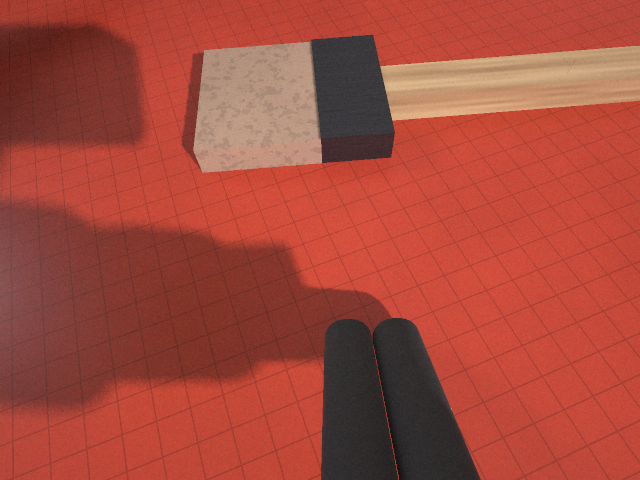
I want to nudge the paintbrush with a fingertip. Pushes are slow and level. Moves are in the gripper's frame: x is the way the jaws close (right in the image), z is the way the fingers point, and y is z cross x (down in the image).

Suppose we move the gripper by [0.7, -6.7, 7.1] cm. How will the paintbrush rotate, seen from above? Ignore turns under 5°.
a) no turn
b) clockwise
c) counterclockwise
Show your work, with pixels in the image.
The push goes from [371, 335] to [373, 95].
In the image, it goes mostly up.
The center of mass is at [373, 93].
The push's line passes through the center of mass.
Pushing up, through the center of mass, slides it with almost no turn.
Answer: a

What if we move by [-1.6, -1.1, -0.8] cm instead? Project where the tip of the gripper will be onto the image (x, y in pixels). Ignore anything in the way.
[311, 312]

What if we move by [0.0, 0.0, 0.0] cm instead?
[371, 335]

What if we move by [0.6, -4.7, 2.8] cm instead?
[381, 155]

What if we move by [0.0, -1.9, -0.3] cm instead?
[372, 274]
